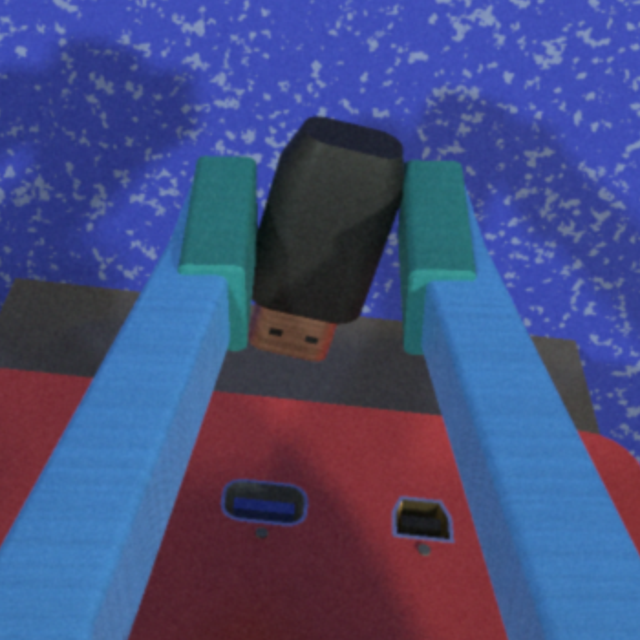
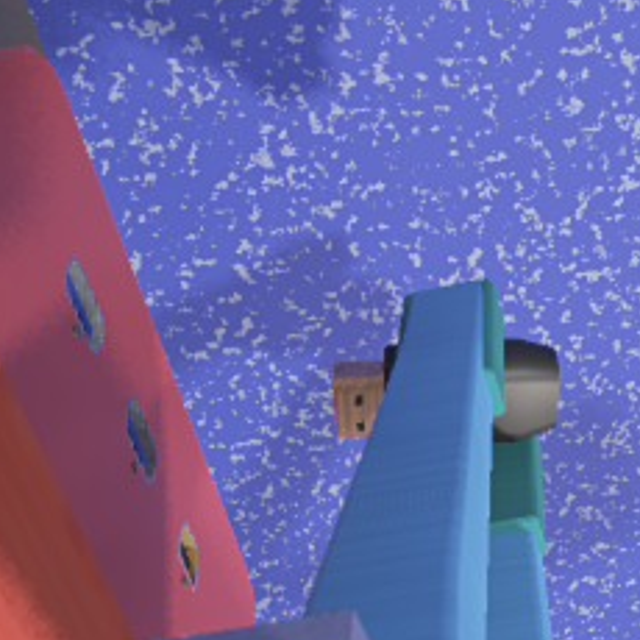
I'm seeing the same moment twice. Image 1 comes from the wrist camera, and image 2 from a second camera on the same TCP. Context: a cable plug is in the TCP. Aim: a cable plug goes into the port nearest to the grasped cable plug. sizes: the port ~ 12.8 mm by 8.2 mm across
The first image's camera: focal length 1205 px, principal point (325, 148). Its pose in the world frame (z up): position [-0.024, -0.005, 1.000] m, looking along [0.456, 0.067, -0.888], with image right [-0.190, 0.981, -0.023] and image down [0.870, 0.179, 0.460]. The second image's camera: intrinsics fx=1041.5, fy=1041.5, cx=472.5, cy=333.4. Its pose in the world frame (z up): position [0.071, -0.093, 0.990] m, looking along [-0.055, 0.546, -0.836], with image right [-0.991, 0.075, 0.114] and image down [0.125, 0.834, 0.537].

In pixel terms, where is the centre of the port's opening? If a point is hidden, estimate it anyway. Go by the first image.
(264, 502)

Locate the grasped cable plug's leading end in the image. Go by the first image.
(287, 340)

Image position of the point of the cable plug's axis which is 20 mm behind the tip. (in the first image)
(322, 232)

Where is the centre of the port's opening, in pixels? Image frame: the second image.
(141, 439)

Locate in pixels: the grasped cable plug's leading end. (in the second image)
(335, 400)

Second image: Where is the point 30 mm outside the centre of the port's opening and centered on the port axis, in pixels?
(325, 404)

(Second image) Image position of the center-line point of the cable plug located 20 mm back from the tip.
(457, 393)

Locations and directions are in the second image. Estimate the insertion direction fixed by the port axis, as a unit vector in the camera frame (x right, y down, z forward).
[-0.98, 0.19, -0.01]

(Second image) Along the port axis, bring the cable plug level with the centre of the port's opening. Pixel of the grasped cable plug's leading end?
(143, 436)

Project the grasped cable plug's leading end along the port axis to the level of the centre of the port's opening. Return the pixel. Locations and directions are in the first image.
(267, 497)

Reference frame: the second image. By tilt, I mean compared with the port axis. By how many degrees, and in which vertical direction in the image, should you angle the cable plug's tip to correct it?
8° down

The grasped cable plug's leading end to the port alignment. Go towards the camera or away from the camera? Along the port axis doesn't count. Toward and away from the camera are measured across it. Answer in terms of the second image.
Towards

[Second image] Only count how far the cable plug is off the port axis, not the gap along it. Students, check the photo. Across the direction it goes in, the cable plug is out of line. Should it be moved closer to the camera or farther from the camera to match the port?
Closer

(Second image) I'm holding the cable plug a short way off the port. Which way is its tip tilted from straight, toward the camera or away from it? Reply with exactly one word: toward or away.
toward

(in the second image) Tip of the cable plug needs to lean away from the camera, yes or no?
Yes
